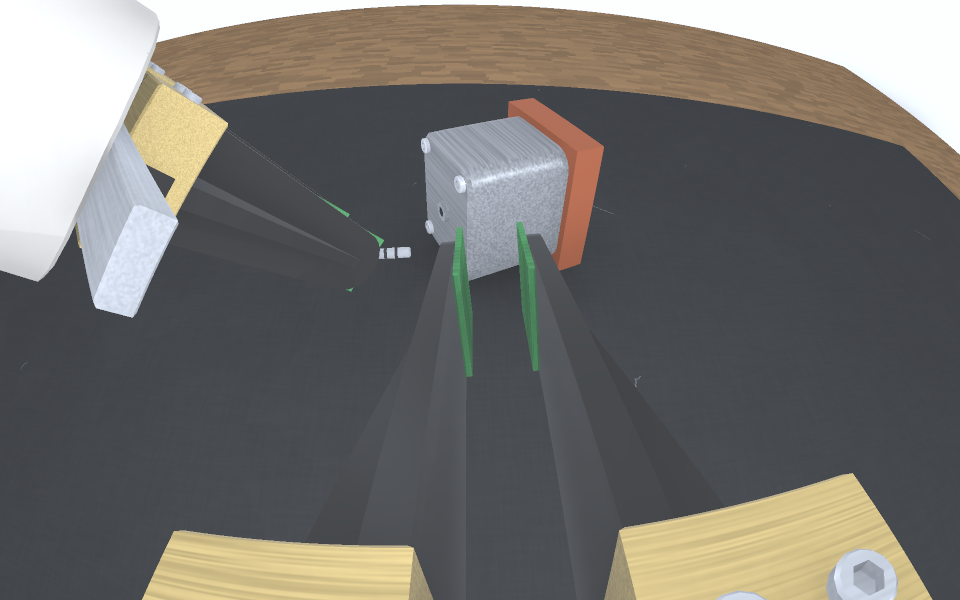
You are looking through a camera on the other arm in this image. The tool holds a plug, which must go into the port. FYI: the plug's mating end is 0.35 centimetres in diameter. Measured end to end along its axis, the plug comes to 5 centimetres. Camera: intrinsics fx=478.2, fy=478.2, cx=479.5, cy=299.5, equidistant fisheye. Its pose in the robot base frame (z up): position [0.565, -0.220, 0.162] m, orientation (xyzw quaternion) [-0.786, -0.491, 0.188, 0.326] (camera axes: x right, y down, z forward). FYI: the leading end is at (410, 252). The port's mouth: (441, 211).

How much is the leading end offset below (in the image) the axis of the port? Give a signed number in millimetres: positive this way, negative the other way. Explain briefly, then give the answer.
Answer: Leading end at (410, 252), port at (441, 211)
Gap along the axis ≈ 20.0 mm
Pushed straight in, it lands at (465, 235)
Its miss has a component of 29.5 px toward the bottom of the picture
Scale that way ≈ 2.78 px/mm
Offset = 29.5 / 2.78 = 10.6 mm
Answer: +10.6
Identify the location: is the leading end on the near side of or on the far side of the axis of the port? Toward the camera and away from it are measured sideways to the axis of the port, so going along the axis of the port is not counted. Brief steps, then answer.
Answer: Leading end at (410, 252), port at (441, 211)
Gap along the axis ≈ 20.0 mm
Pushed straight in, it lands at (465, 235)
Its miss has a component of 17.1 px to the near side
Scale that way ≈ 0.9 px/mm
Offset = 17.1 / 0.9 = 19.0 mm
Answer: near side
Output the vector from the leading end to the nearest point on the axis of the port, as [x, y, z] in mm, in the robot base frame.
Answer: [-21.4, 0.0, -3.7]
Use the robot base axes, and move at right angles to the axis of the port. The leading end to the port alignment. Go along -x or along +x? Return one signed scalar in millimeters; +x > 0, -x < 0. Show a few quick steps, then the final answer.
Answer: Move toward the bottom of the picture ≈ -10.6 mm, along [0.63, 0.00, -0.78]
Move to the far side ≈ 19.0 mm, along [-0.78, 0.00, -0.63]
x: -10.6 × 0.63 + 19.0 × -0.78 = -21.5 mm
Answer: -21.5
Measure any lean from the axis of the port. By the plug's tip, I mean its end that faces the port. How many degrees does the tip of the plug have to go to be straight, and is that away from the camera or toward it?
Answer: 16°, away from the camera
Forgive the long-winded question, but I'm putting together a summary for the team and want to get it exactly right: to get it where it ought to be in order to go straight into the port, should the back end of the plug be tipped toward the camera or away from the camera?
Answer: Toward
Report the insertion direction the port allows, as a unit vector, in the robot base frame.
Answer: [0.00, 1.00, 0.00]
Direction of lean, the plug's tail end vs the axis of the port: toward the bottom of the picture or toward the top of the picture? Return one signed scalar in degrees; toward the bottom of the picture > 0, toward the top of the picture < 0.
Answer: -13
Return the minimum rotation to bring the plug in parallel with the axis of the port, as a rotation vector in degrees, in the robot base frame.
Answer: [0, 0, 20]
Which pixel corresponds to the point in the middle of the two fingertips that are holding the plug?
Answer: (349, 251)
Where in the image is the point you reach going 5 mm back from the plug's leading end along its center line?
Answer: (395, 252)
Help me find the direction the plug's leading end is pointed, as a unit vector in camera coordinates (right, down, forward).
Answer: [0.99, -0.06, 0.10]
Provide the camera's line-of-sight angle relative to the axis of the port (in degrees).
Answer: 72 deg
